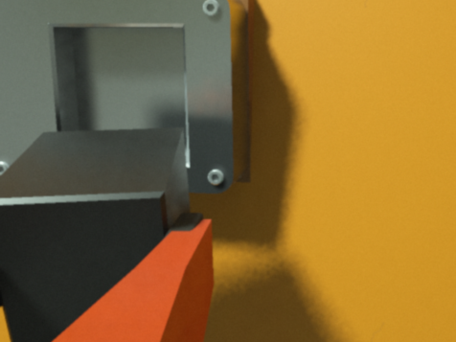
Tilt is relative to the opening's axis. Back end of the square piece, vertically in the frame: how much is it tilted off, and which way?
14°, down
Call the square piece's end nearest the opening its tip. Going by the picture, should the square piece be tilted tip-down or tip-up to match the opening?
tip-down
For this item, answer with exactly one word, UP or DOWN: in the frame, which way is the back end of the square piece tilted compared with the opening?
DOWN
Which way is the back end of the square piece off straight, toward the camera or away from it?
Toward the camera, by 10°.
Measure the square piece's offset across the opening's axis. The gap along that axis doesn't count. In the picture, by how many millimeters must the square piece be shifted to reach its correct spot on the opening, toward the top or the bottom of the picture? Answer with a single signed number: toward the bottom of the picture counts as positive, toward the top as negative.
-27 mm
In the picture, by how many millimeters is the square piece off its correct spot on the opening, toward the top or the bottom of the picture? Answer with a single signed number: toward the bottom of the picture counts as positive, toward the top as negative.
+27 mm
